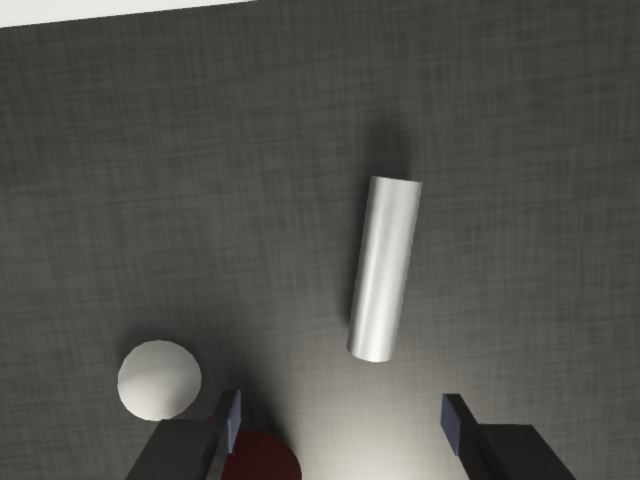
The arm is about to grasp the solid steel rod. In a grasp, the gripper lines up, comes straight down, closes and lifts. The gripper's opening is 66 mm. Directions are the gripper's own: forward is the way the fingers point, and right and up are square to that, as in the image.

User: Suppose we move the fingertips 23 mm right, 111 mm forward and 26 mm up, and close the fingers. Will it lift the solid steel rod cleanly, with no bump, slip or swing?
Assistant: No.
